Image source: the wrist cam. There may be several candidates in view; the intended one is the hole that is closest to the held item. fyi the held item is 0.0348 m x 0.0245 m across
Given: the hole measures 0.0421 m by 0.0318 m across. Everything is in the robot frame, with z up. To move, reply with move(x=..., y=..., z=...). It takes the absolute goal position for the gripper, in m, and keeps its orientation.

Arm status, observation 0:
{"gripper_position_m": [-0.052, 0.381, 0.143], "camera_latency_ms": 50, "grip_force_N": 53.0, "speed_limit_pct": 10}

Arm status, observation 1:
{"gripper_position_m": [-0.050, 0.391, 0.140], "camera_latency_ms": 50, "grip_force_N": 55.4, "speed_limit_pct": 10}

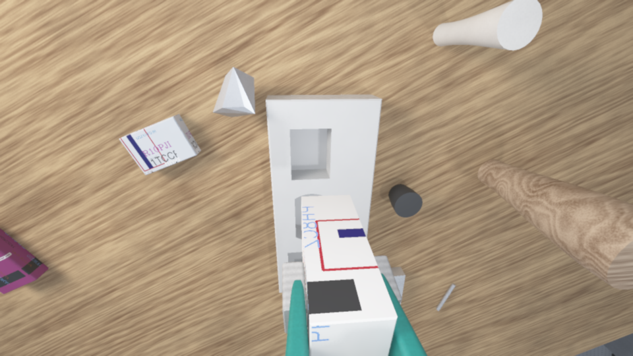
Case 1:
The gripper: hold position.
move(x=-0.050, y=0.391, z=0.140)
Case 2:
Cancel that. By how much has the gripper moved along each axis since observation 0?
[0.002, 0.010, -0.003]
